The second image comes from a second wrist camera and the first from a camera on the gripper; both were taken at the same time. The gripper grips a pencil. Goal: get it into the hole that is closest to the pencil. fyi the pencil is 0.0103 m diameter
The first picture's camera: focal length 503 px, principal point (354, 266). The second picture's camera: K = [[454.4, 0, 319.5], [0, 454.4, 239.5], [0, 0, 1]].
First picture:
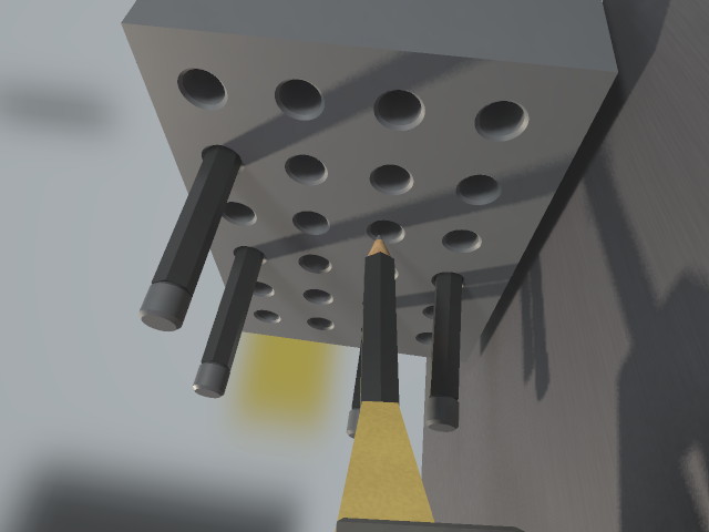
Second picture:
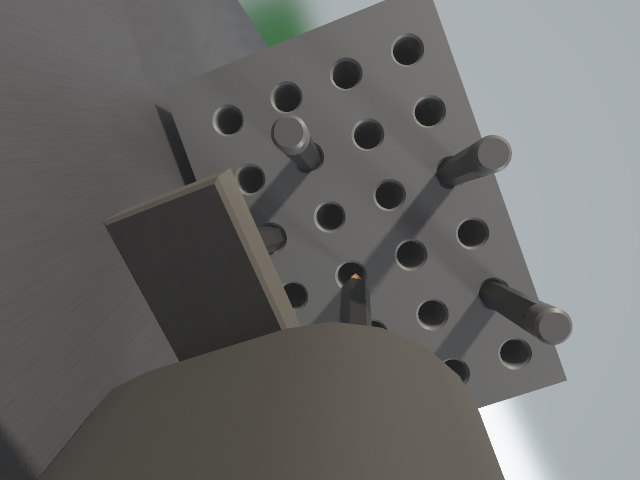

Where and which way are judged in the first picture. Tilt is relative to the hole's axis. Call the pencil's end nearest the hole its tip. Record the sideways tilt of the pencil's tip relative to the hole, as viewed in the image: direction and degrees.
Left, 5°
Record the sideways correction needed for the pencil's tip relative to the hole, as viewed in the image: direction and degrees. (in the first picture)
Right, 5°
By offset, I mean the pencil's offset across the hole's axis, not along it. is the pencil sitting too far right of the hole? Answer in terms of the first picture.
no
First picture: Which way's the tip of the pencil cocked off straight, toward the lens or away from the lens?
Away
